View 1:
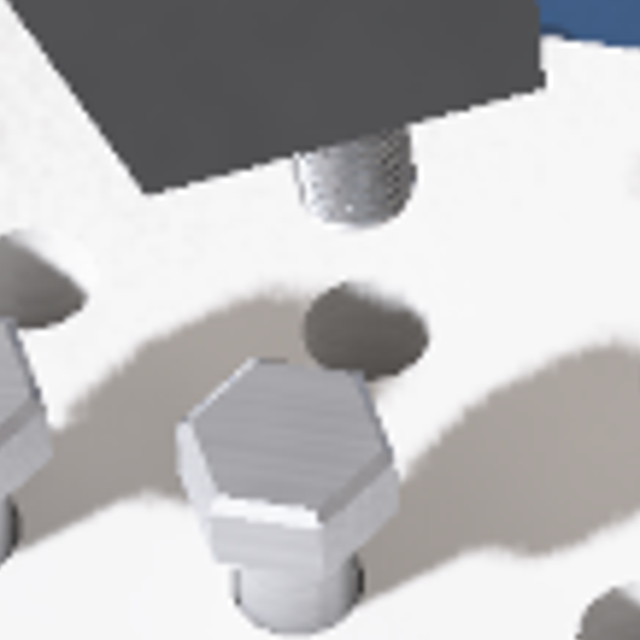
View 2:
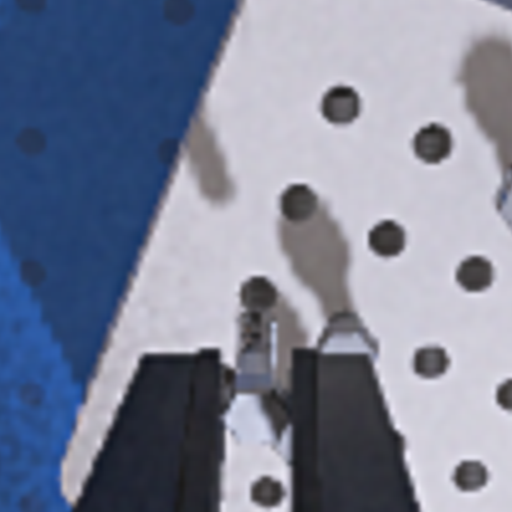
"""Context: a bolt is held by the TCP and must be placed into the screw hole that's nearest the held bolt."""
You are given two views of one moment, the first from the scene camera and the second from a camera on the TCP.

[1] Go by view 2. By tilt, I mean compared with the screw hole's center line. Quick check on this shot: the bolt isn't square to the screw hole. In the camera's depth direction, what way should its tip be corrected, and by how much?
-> Away from the camera, 4.9°
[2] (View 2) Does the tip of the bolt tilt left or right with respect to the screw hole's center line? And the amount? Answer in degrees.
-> 2.4° left
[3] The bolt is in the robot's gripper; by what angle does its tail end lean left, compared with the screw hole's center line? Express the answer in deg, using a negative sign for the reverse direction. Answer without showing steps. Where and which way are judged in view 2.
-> -2.4
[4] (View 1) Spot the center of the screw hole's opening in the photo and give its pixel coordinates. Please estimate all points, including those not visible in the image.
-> [367, 329]
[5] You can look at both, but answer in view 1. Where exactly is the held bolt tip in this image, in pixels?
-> [358, 185]
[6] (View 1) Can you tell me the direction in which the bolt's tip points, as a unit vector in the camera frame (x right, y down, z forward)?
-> [0.08, 0.58, 0.81]
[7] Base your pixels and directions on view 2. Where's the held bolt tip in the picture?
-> [256, 322]
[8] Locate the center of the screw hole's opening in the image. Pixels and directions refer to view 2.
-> [258, 294]
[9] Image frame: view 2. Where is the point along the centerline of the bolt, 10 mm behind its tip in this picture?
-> [256, 369]
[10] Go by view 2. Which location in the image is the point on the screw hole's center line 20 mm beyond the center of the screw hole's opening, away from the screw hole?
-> [251, 370]
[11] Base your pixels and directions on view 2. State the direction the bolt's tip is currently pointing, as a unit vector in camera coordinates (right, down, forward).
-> [0.00, -0.55, 0.84]
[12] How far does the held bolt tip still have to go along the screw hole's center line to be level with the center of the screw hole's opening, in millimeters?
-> 8 mm
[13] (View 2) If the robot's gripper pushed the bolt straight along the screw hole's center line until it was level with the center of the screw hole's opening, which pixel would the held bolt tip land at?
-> [259, 294]
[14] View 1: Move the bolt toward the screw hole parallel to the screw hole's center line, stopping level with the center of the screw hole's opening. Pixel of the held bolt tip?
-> [367, 331]
